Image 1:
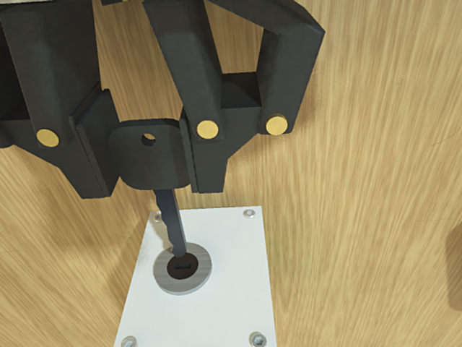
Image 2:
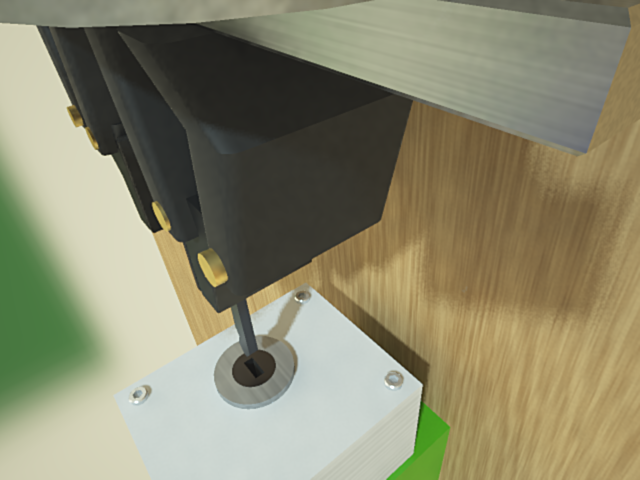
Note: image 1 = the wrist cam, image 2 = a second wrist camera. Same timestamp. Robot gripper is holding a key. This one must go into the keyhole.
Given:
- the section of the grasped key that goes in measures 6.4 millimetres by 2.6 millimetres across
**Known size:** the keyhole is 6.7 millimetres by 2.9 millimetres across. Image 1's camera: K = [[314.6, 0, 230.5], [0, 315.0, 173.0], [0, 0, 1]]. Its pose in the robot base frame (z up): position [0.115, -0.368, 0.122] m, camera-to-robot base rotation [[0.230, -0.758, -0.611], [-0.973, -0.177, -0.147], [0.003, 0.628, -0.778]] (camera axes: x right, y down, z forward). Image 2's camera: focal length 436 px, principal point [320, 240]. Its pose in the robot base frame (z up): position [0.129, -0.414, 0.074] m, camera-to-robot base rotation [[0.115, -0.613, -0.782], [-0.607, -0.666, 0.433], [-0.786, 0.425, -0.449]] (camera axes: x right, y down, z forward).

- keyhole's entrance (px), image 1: [182, 265]
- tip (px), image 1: [179, 254]
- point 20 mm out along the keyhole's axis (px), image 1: [173, 231]
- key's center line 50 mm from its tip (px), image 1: [150, 141]
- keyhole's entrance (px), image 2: [253, 367]
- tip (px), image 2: [249, 351]
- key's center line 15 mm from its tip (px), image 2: [239, 314]
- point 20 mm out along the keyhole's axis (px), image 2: [241, 320]
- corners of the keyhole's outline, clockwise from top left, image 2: [243, 363], [252, 357], [264, 372], [255, 378]
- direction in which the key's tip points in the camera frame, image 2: [0.06, 0.78, 0.62]
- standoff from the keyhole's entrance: 0.007 m
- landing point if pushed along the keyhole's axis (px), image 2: [253, 367]
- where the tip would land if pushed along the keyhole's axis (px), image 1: [182, 265]

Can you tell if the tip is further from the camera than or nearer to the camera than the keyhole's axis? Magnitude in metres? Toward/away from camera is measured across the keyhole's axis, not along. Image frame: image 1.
0.000 m

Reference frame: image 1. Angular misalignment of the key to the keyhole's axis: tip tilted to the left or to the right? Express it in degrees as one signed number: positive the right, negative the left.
0

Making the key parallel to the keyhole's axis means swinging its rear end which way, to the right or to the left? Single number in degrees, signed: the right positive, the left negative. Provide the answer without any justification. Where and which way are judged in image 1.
0

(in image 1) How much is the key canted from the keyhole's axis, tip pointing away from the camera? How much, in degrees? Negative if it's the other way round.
0
